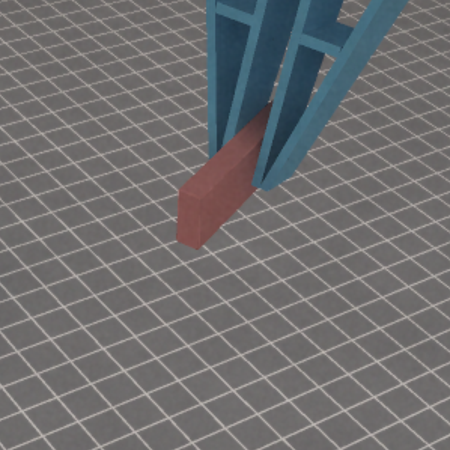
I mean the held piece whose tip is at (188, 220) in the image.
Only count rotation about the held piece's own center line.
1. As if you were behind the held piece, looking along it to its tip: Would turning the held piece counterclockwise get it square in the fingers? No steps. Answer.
Yes
